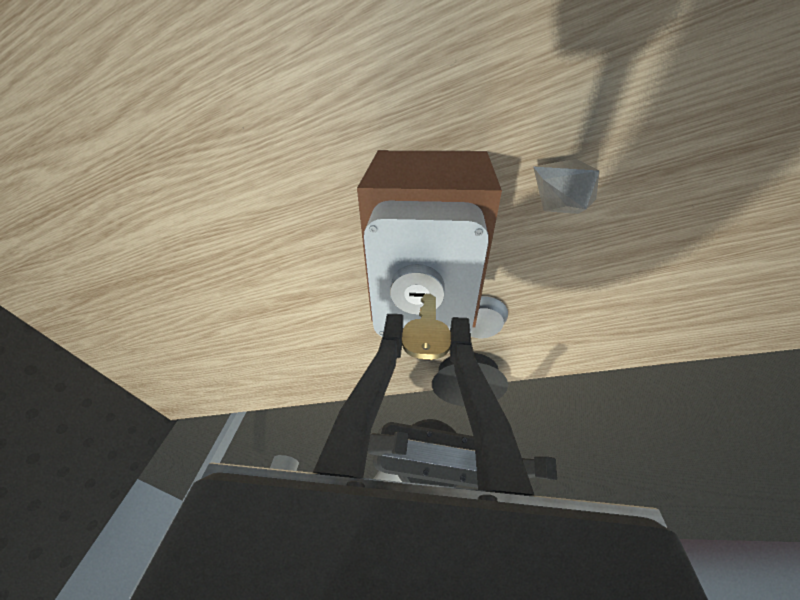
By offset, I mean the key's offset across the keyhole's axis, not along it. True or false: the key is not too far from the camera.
True
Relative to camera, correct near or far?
Far
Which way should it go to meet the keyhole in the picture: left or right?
Left
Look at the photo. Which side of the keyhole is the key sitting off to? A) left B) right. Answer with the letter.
B
